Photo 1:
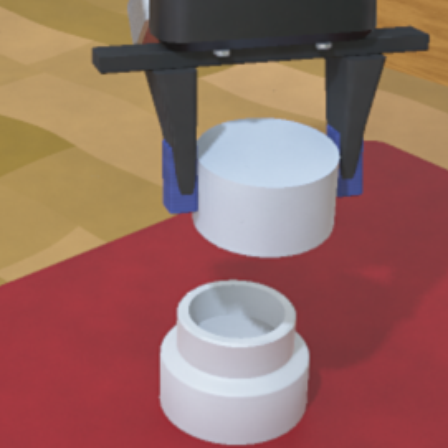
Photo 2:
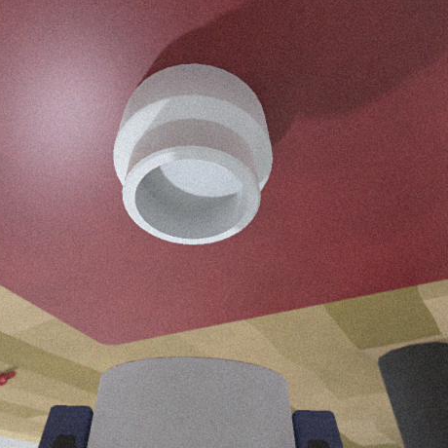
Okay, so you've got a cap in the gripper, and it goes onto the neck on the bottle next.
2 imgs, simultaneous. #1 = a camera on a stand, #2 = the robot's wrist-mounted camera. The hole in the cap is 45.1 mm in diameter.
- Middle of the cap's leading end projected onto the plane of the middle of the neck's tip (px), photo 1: [256, 338]
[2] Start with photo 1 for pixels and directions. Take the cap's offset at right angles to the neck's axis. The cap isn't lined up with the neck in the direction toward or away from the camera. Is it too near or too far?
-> Too near
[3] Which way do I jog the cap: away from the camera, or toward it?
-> away
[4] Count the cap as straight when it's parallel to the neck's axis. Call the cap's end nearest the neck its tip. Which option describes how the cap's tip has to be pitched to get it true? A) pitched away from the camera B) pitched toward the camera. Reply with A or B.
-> B
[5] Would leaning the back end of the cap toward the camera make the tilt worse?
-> Yes
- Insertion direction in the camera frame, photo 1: [-0.03, 0.93, 0.36]
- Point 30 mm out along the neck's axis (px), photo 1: [239, 238]
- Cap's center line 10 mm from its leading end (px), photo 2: [192, 429]
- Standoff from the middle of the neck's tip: 47.9 mm
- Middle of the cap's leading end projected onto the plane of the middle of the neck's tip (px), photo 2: [196, 240]
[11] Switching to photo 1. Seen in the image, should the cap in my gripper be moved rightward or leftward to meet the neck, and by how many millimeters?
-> Leftward, 7.6 mm
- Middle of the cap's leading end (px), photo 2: [193, 385]
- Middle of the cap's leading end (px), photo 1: [262, 218]
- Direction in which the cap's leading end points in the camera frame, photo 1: [-0.03, 0.91, 0.41]
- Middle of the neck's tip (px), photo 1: [236, 310]
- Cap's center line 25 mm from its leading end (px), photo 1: [266, 153]
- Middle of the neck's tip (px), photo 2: [191, 203]
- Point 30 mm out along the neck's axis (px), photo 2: [188, 287]
